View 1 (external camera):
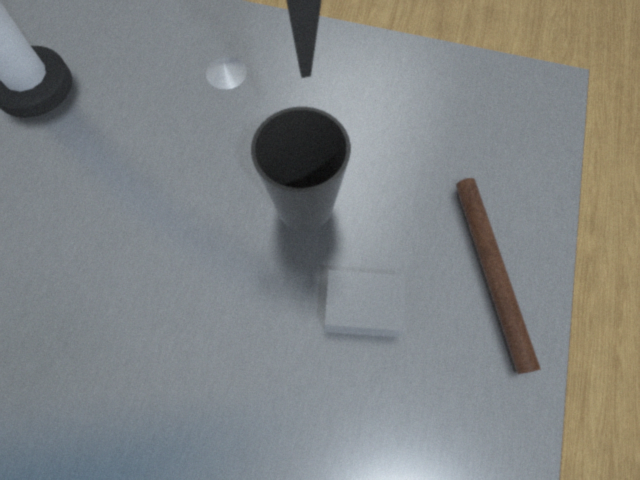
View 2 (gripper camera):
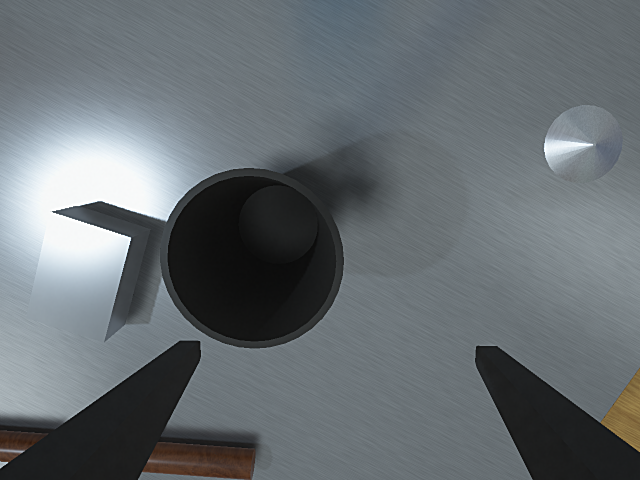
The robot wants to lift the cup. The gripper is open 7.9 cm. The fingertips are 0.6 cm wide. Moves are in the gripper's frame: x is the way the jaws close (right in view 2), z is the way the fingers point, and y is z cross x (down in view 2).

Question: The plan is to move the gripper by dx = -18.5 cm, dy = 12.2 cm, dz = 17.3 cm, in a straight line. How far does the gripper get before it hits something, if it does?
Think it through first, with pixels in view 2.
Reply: Path of the gripper's tip: (336, 351) to (58, 417)
Height above the table: 19.8 cm to 2.5 cm
Nothing is in the way.
Answer: All the way

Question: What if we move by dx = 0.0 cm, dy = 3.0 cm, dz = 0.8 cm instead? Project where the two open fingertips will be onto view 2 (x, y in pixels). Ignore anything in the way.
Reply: (210, 429) and (463, 435)

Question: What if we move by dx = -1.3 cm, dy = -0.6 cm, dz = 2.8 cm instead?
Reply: (184, 301) and (416, 304)
